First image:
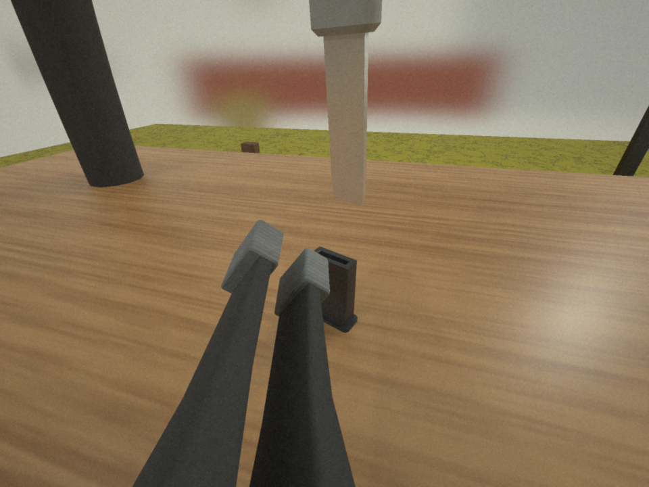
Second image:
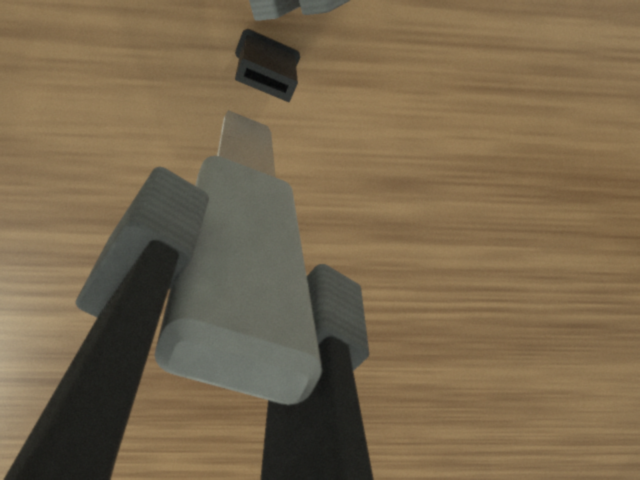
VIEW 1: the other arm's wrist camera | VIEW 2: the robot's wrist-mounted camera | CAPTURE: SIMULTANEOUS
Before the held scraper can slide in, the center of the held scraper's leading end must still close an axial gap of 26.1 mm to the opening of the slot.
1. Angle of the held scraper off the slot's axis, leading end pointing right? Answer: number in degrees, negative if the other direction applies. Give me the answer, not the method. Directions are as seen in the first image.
3
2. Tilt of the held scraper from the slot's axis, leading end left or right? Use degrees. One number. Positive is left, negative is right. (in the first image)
-3
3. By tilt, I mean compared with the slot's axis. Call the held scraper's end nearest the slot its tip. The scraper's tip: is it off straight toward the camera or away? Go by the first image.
Away, by 5°.
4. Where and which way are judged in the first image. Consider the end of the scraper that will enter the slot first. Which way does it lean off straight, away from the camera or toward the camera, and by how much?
Away from the camera, 5°
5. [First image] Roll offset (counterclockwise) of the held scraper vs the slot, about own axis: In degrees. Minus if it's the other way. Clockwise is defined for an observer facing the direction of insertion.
0
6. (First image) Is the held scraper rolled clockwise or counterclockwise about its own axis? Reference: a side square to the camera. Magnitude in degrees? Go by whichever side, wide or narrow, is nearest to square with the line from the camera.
Clockwise, 33°
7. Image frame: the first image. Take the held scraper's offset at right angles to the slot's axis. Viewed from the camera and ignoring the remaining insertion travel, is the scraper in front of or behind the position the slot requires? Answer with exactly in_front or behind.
behind
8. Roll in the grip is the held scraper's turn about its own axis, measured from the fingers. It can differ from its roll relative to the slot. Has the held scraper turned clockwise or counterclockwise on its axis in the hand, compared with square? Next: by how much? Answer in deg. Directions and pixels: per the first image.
Counterclockwise, 12°
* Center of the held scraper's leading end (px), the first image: (348, 201)
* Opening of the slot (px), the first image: (332, 257)
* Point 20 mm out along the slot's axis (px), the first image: (333, 218)
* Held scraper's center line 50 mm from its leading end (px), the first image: (345, 63)
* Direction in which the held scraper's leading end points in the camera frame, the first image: [0.08, 0.80, 0.59]
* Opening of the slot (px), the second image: (266, 81)
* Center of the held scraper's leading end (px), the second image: (247, 119)
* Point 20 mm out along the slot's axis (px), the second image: (265, 99)
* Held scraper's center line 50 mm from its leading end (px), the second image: (246, 172)
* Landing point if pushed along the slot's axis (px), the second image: (250, 93)
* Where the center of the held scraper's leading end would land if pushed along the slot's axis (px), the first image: (346, 253)
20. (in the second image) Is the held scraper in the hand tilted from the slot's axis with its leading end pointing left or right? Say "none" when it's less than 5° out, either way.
none
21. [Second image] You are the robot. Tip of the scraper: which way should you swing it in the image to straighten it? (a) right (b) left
a
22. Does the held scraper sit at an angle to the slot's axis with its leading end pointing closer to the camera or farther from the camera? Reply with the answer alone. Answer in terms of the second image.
Farther
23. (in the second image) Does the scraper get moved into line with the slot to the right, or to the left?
right
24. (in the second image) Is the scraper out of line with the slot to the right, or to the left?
left
